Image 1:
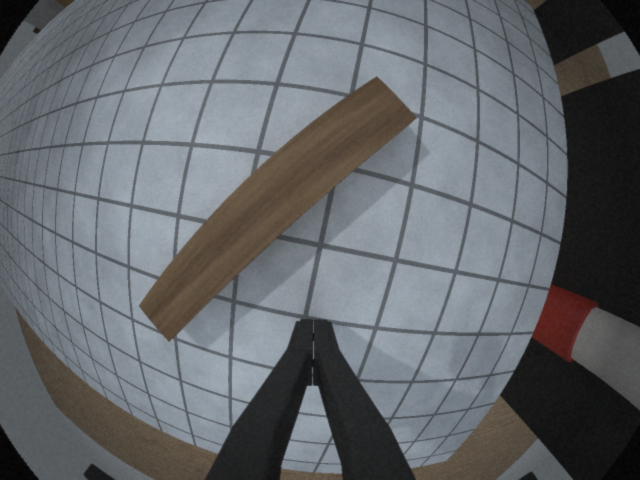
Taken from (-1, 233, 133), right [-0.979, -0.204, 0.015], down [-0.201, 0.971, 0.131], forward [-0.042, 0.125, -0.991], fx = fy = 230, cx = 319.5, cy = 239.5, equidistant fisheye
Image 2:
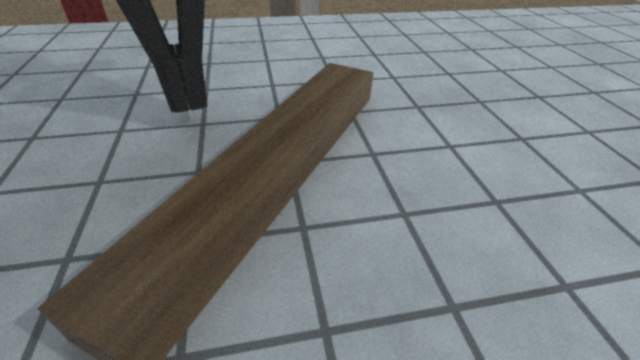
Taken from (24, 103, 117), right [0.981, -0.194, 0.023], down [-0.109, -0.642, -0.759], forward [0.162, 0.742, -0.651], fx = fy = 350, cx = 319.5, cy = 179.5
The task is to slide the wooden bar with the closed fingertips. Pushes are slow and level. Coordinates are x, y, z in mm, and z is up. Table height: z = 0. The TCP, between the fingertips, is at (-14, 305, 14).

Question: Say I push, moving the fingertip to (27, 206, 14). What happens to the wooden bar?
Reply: It slides, and turns counterclockwise by about 25° (seen from above).
